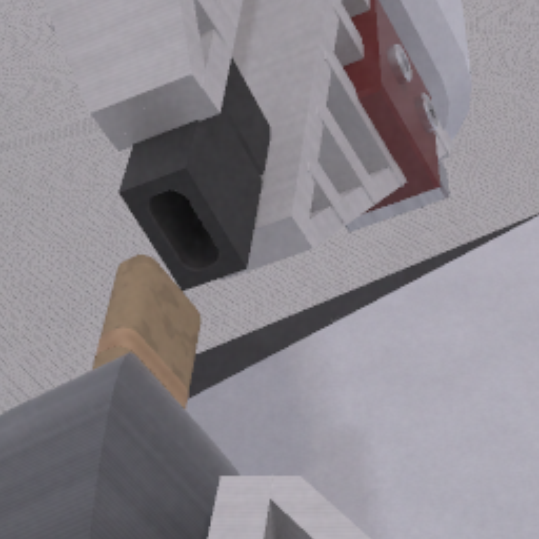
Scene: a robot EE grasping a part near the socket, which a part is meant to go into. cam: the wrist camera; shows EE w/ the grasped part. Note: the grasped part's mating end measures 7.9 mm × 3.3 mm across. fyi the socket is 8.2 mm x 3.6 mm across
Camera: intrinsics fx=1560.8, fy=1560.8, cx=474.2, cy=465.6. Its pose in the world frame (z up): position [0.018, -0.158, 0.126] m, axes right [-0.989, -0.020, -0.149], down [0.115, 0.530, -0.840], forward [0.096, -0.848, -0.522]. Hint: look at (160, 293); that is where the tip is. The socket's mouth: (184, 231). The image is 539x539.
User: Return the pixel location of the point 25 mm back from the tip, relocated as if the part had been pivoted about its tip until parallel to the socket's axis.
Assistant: (103, 522)

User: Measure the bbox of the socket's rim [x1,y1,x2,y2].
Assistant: [148, 192, 218, 269]

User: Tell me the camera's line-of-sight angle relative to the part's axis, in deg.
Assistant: 38.2°

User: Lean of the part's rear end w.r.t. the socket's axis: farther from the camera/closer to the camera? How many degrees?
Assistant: farther, 1.1°

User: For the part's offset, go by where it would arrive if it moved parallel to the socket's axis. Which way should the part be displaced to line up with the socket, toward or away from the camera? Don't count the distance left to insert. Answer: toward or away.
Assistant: away

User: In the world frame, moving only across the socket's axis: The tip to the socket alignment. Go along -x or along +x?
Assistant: +x

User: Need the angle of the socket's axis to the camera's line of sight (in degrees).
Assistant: 34.7°

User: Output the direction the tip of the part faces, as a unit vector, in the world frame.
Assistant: [0.01, -0.98, 0.20]

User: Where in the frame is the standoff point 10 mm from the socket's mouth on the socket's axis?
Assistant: (168, 298)

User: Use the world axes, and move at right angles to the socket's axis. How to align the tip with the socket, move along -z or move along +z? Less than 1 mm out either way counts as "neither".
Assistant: -z

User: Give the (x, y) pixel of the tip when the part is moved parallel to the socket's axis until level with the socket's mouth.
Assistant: (193, 159)

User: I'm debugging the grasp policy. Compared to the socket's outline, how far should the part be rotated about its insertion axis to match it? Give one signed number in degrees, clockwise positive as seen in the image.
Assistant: 6.8°

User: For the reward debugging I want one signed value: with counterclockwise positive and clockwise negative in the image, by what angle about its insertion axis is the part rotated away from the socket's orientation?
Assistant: 6.8°

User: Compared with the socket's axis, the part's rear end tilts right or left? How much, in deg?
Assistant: right, 1.1°

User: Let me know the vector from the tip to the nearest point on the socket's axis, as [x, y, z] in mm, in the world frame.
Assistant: [2.8, -1.2, -6.8]

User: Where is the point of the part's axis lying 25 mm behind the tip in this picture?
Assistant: (109, 529)

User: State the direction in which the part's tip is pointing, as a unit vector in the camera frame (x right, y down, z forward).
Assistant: [-0.02, -0.69, 0.73]
